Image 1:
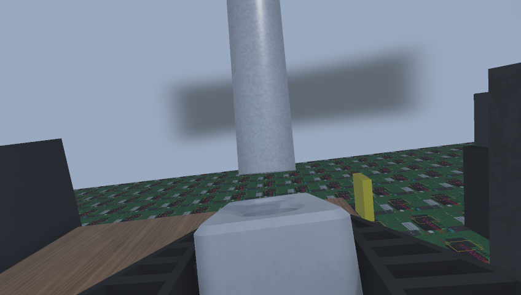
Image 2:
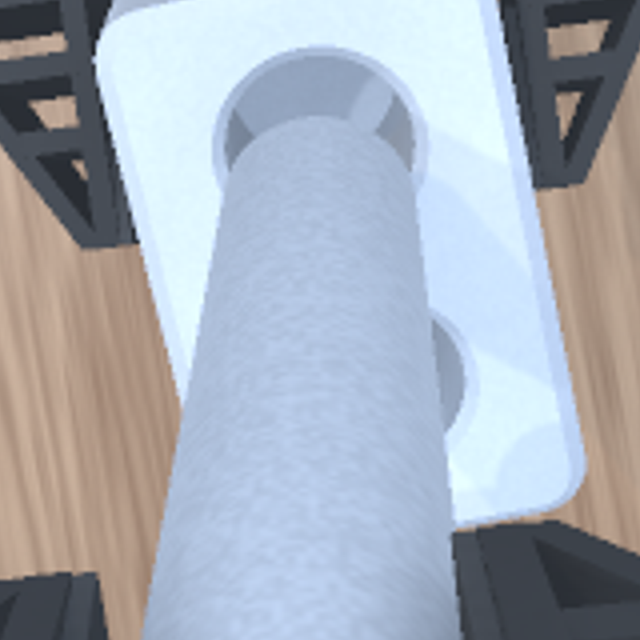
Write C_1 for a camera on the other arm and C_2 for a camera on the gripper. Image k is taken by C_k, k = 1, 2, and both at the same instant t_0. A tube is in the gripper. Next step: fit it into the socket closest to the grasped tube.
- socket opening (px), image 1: (269, 209)
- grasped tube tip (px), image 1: (267, 172)
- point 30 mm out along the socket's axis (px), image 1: (255, 103)
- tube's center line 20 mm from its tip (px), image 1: (261, 104)
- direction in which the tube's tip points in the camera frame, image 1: [0.08, 0.99, -0.11]
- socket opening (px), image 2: (320, 151)
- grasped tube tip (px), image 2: (319, 208)
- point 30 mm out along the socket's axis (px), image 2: (334, 283)
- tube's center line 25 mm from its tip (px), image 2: (314, 340)
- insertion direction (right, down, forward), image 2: [0.03, -0.26, 0.97]
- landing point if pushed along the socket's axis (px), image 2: (315, 169)
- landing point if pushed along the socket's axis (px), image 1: (271, 208)
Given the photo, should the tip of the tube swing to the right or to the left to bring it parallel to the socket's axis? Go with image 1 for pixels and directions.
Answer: right
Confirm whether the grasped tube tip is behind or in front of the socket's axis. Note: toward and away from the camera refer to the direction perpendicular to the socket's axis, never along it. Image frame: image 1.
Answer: behind
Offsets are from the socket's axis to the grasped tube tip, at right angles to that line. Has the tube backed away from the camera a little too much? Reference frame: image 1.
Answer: Yes
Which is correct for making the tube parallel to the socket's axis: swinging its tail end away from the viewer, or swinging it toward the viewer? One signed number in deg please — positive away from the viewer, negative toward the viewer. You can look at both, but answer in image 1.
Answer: -1
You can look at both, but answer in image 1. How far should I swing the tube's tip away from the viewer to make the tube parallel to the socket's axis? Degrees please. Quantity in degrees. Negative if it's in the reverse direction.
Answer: 1
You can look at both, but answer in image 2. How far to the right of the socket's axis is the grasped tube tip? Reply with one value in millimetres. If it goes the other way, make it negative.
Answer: -1
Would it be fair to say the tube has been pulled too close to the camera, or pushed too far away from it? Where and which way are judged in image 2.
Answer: pushed
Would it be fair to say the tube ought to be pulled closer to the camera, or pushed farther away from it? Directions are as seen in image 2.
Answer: pulled
